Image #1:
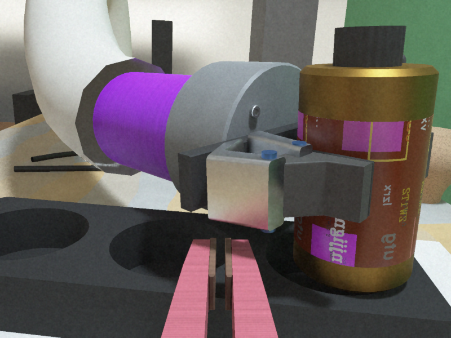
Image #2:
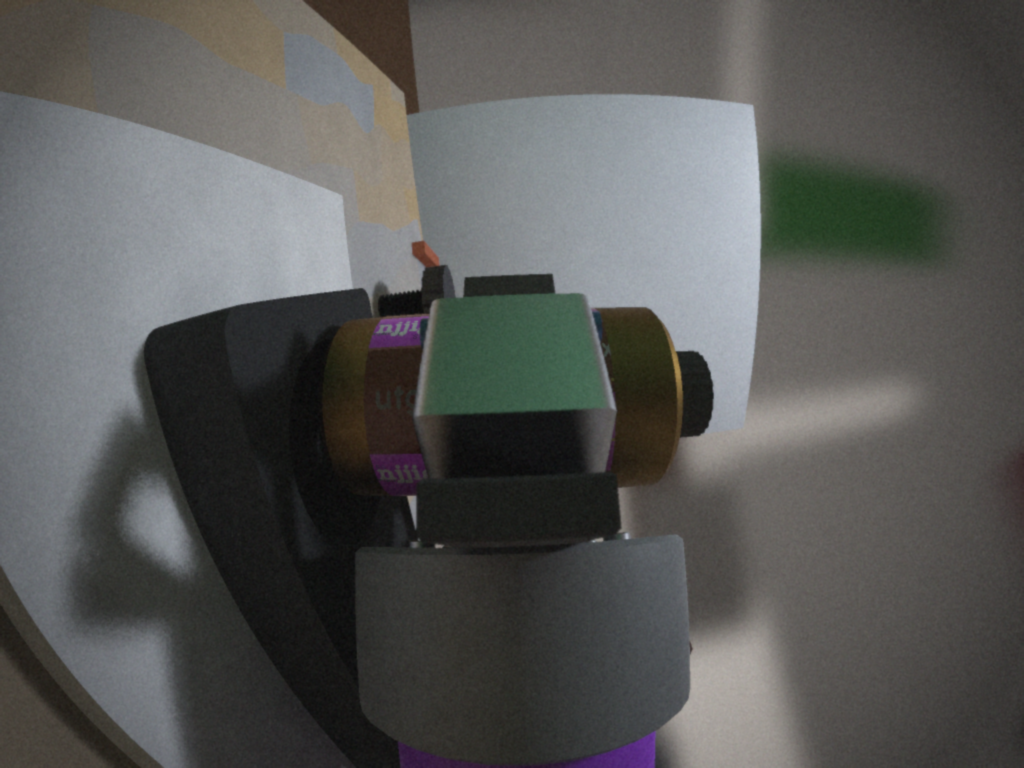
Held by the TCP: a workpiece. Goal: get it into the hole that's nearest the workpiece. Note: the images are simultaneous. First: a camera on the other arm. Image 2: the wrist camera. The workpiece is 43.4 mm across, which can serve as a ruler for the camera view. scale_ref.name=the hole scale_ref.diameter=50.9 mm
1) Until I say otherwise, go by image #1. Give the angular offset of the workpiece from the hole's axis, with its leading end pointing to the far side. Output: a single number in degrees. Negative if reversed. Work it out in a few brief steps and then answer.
If it were straight, the workpiece would be seen about 63° from end-on
It's seen about 61° from end-on
Its back end leans 63 - 61 = 2° to the near side, so its leading end points to the far side
=> 2

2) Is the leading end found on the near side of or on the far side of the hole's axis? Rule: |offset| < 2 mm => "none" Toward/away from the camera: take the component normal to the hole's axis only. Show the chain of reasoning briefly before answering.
Image #1: leading end at (349, 263), hole at (328, 258)
Image #2: leading end at (353, 407), hole at (345, 441)
Let g be the gap along the axis, d the offset away from image #1's camera, and s the offset to the right in image #1
s ≈ 8.1 mm
In image #1 it looks -0.2 mm out along the axis: 0.89 g + 0.45 d - 0.01 s = -0.2
In image #2 it looks 2.5 mm out along the axis: 0.9 g - 0.44 d - 0.05 s = 2.5
Solving: g = 1.6 mm, d = -3.4 mm
=> near side

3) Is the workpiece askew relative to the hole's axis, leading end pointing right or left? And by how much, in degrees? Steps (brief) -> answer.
Leading end at (349, 263)
50 mm back along its center line: (360, 136)
If it were straight, that would be at (369, 136)
The difference has a component of 9.2 px left
At about 3.01 px/mm, that's 9.2 / 3.01 = 3.1 mm
Its back end leans asin(3.1 / 50) = 4° that way, so its leading end points right
=> right, 4°

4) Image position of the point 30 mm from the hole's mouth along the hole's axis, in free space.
(338, 187)

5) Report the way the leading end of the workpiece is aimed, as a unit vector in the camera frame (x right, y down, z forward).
[0.02, 0.95, 0.30]

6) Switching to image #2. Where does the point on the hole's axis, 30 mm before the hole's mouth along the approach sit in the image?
(464, 432)

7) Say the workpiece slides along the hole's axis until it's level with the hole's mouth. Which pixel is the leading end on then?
(347, 407)

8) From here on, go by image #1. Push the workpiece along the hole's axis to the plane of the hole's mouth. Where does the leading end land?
(349, 266)

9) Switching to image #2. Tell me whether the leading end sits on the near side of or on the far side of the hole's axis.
far side
